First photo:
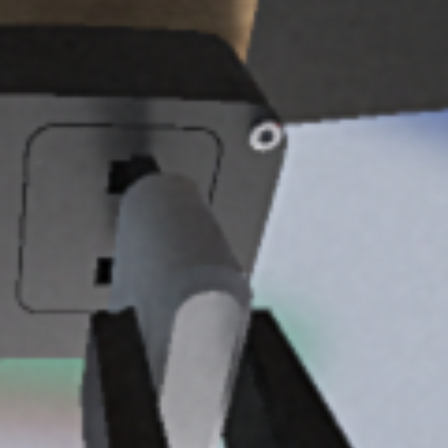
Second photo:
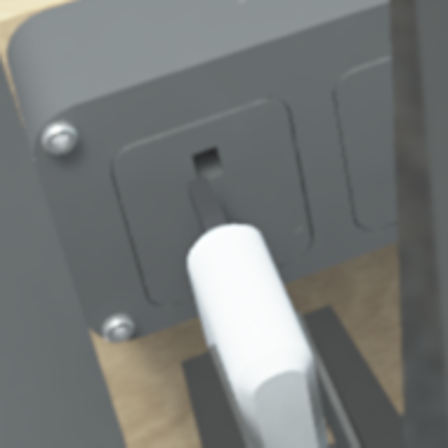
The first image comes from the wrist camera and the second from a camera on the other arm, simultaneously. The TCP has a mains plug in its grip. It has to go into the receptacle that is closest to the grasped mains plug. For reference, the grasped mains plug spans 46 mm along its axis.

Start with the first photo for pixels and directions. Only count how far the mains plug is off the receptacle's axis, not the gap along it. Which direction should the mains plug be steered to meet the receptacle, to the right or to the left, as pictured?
It should be steered to the left.
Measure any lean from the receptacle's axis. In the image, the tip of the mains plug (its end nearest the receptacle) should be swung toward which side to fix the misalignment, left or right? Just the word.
right
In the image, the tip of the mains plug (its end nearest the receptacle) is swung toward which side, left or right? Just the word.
left
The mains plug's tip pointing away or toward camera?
away
